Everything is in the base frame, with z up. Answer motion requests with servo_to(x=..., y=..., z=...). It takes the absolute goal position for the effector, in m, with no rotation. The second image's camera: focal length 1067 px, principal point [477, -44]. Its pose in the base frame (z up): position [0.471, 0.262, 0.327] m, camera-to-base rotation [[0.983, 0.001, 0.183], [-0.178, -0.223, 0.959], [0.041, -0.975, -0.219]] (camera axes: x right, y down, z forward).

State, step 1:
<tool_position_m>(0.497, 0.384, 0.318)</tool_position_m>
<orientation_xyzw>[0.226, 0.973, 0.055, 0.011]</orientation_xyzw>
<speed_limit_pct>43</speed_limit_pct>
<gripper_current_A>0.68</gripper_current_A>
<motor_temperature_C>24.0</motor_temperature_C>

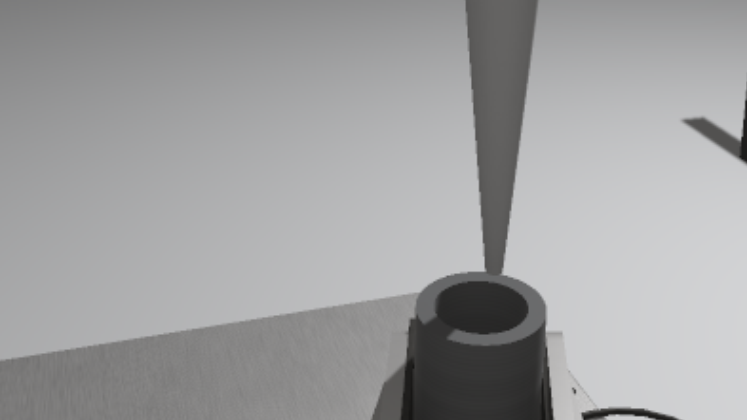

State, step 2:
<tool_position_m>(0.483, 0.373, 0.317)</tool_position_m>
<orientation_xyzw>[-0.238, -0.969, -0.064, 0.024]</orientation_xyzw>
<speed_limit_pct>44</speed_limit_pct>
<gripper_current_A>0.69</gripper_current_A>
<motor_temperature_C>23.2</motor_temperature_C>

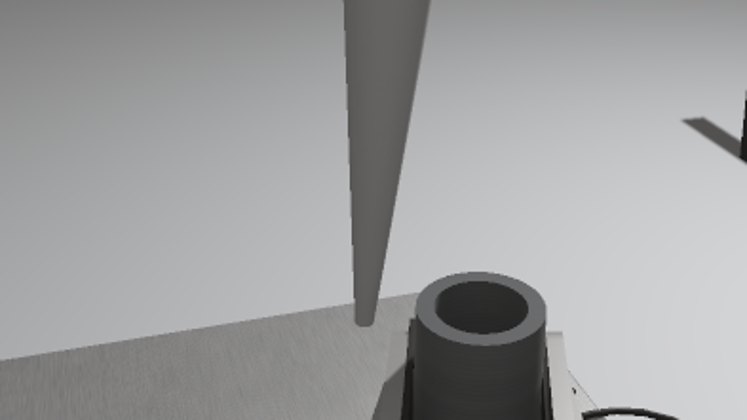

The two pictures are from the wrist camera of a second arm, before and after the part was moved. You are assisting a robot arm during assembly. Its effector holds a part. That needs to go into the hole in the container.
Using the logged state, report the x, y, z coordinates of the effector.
(0.483, 0.373, 0.317)
